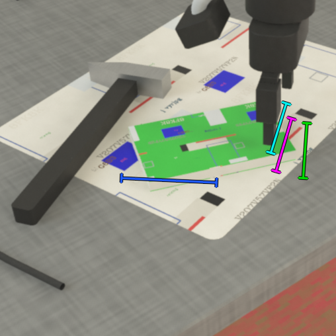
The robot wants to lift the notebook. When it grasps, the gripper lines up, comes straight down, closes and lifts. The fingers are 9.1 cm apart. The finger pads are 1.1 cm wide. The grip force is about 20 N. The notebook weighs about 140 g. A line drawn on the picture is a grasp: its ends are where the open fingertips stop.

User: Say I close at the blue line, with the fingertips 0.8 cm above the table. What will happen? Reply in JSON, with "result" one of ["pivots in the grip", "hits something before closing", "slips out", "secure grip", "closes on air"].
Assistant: {"result": "slips out"}
